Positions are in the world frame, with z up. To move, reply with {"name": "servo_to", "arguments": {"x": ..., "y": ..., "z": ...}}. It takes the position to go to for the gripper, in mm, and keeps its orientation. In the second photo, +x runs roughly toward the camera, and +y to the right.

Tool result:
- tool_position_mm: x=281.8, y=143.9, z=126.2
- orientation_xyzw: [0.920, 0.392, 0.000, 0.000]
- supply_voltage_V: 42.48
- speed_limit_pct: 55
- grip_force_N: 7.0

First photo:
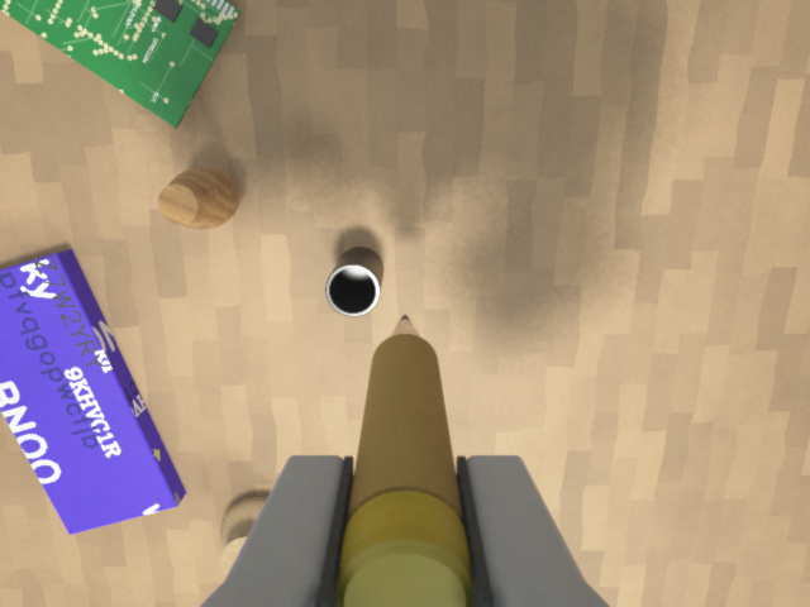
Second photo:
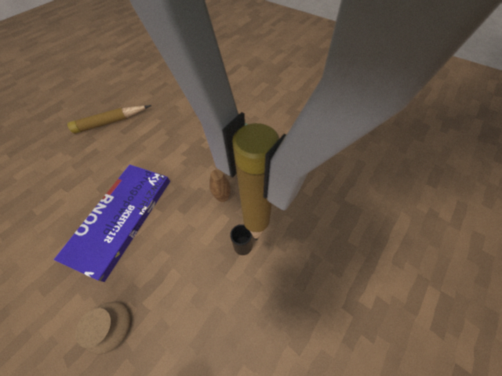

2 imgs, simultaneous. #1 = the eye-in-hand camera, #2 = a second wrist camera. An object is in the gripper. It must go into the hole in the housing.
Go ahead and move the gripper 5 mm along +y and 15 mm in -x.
{"name": "servo_to", "arguments": {"x": 266.8, "y": 148.9, "z": 126.2}}
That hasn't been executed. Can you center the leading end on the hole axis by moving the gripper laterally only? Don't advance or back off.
{"name": "servo_to", "arguments": {"x": 268.4, "y": 132.5, "z": 126.2}}
